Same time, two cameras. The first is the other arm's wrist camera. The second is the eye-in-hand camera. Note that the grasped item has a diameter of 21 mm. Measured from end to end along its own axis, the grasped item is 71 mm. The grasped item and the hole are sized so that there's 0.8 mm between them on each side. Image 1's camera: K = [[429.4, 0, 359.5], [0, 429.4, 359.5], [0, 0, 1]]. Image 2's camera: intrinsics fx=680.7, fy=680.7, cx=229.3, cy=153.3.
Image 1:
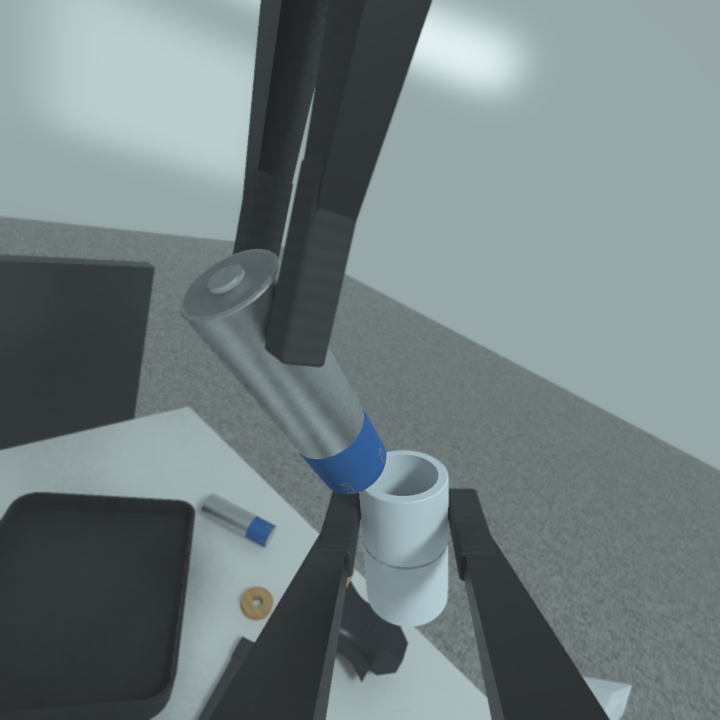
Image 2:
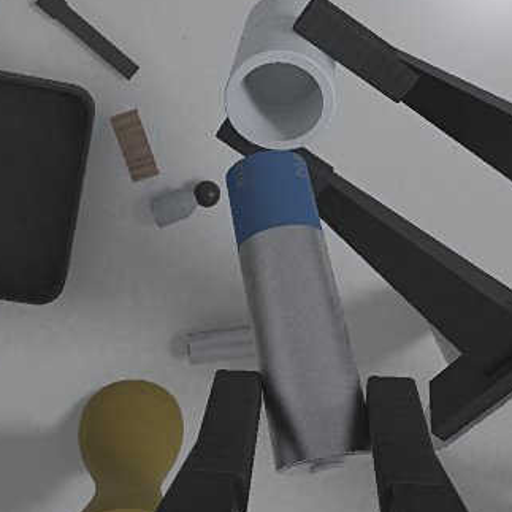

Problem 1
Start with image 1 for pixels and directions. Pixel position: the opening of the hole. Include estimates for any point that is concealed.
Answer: (402, 473)
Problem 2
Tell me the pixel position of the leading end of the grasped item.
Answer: (353, 461)
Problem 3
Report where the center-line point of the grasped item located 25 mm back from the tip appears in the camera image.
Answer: (320, 415)
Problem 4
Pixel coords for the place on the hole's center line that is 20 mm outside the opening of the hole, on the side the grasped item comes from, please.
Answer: (400, 417)
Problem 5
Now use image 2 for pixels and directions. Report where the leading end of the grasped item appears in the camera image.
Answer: (265, 171)
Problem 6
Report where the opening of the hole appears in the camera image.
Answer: (279, 102)
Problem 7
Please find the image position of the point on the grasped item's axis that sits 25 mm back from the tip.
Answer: (284, 260)
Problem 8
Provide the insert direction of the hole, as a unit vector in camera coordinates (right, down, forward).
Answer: [0.13, -0.51, 0.85]
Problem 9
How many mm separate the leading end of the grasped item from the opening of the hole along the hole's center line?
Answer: 9 mm
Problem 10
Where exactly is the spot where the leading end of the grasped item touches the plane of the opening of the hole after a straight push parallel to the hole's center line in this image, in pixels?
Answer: (268, 154)
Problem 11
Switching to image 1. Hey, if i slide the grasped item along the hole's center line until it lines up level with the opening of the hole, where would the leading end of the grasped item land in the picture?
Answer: (355, 485)
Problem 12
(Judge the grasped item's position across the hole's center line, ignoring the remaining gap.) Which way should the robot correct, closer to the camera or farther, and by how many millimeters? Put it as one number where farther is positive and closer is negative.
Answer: +5 mm
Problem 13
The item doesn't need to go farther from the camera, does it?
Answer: Yes, it does.
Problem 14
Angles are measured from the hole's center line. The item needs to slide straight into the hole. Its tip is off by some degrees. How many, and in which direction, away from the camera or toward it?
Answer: 27 degrees, away from the camera.
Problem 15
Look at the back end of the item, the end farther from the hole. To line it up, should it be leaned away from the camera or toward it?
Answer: Away
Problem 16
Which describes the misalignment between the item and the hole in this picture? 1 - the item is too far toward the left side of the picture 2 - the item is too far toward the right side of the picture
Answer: 1
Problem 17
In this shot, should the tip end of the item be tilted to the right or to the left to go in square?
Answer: It should be tilted to the left.
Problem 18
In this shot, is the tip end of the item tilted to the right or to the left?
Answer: It's tilted to the right.
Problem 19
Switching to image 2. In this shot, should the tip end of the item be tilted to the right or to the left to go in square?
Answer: It should be tilted to the right.
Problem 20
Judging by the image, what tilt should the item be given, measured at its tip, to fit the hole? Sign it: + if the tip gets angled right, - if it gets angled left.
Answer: 18°
